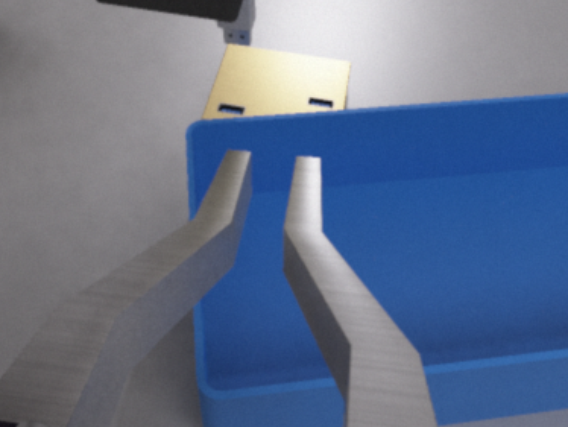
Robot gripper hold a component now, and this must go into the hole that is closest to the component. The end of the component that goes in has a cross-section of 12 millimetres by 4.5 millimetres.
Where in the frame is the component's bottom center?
(238, 41)

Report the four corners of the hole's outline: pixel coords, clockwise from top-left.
(220, 103), (244, 107), (242, 114), (217, 110)

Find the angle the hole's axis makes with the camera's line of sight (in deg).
42.6°

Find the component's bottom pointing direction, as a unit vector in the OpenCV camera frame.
[0.01, 0.65, 0.76]

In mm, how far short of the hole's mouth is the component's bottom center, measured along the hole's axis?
45.7 mm

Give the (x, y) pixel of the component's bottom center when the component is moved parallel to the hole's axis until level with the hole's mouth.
(238, 111)

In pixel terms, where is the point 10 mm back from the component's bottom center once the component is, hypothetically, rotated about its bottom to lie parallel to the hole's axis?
(238, 24)

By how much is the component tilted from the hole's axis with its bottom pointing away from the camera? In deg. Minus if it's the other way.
3.5

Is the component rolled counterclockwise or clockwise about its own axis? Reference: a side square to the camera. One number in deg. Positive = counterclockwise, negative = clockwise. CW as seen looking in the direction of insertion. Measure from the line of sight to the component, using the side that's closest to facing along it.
-15.7

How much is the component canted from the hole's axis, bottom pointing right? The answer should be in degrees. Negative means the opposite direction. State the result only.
2.9

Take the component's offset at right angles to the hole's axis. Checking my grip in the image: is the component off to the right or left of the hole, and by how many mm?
Right, 3.6 mm

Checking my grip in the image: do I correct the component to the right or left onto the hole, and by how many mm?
Left, 3.6 mm

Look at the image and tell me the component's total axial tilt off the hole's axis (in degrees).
4.5°
